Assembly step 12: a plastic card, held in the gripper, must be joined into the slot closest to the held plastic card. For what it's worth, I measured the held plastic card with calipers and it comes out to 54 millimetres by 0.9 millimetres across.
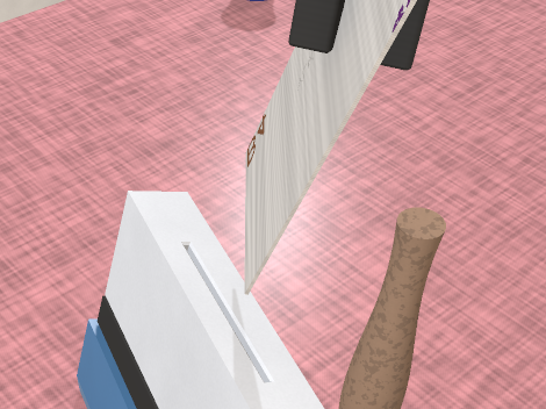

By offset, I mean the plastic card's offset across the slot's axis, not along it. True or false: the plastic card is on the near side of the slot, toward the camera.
False

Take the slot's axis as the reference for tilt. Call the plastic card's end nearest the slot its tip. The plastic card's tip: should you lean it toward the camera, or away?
toward

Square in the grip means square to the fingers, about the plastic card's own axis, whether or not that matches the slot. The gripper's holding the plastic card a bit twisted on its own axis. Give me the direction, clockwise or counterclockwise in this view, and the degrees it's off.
Counterclockwise, 16°

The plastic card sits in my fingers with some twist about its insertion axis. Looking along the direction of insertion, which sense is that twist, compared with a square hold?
Counterclockwise

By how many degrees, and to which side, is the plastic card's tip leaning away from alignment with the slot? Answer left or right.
6 degrees, left

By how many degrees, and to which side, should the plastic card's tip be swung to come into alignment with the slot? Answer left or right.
6 degrees, right

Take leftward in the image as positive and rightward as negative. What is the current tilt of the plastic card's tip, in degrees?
6°

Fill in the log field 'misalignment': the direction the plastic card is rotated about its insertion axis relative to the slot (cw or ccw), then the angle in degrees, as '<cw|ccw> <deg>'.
cw 23
